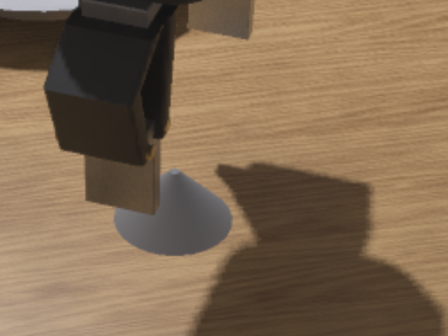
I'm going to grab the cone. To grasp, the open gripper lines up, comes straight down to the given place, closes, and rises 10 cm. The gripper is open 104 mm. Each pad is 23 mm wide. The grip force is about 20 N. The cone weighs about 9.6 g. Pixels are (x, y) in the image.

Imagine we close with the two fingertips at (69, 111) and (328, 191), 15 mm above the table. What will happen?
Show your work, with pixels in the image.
Way in: clear.
Between the pads: nothing. They close 4 mm to the side of it.
Answer: The fingers miss it, and close on air.
